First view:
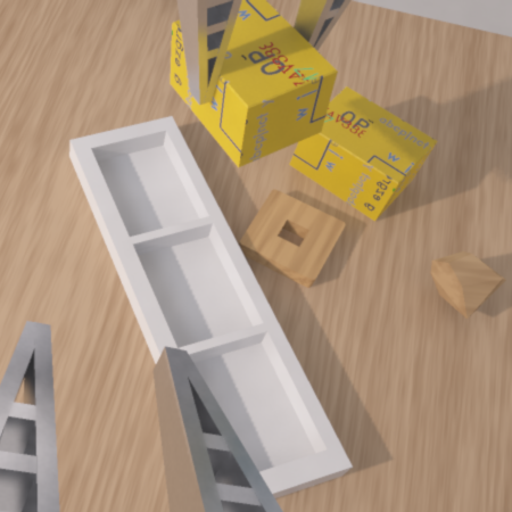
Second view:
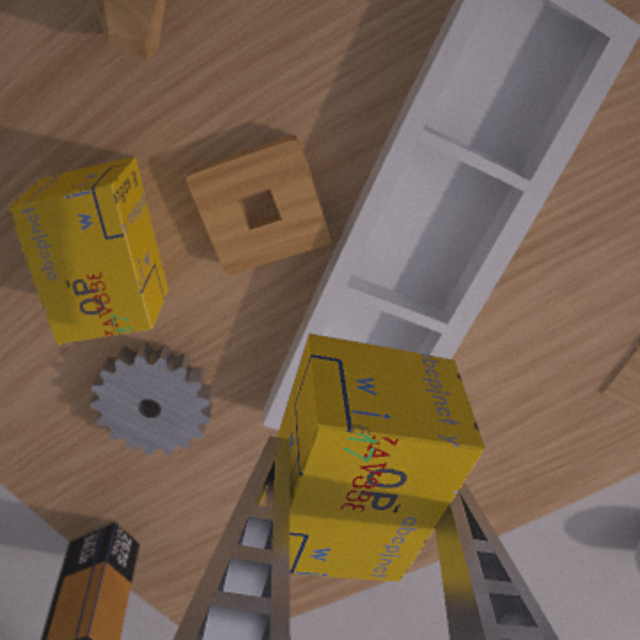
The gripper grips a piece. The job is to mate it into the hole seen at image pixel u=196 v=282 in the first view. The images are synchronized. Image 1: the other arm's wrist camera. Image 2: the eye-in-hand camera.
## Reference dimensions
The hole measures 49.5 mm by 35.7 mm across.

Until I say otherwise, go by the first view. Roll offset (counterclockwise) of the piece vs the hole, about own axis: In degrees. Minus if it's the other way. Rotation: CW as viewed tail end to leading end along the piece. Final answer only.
7
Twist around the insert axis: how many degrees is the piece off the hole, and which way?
7°, counterclockwise
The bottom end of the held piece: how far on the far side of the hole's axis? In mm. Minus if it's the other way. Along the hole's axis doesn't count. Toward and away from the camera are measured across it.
33.7
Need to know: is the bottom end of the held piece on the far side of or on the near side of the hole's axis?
Far side
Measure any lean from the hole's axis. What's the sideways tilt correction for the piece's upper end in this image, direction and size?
Right, 6°
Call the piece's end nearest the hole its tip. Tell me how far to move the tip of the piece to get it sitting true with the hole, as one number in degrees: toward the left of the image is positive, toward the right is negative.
6°
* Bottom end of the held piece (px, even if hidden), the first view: (242, 108)
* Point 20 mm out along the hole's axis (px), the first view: (204, 255)
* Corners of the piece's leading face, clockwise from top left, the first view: (171, 84), (246, 54), (318, 132), (238, 167)
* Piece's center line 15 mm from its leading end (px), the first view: (247, 74)
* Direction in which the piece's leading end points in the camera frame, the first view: [0.08, 0.52, 0.85]
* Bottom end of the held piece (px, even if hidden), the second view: (352, 423)
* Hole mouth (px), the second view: (434, 238)
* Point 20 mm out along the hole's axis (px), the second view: (446, 266)
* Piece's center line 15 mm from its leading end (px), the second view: (359, 473)
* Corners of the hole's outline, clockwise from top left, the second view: (416, 141), (524, 191), (447, 324), (345, 286)
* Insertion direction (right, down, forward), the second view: [-0.04, -0.63, 0.77]
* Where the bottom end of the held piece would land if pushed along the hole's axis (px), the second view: (339, 295)
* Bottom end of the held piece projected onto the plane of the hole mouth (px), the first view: (210, 216)
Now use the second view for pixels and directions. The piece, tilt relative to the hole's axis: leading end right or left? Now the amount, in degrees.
1° left
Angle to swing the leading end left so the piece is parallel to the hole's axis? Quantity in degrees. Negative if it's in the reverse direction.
-1
